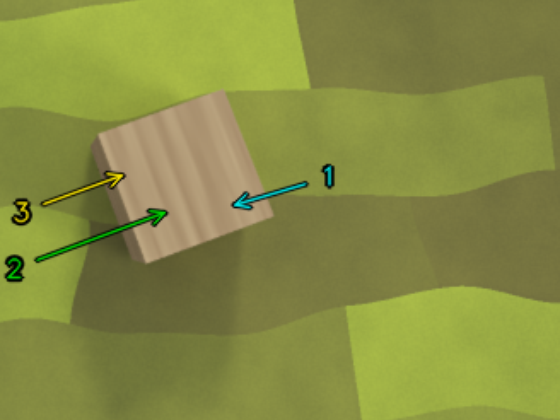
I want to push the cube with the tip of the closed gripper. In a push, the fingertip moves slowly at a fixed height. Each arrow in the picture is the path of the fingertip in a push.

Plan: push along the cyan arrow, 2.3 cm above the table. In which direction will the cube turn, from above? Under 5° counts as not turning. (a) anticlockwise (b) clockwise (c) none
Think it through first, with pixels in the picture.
The push goes from (305, 184) to (235, 204).
In the picture, it goes mostly left.
The center of mass is at (175, 178).
The push's line passes below the center of mass.
Pushing left, below the center of mass, turns it clockwise.
Answer: b
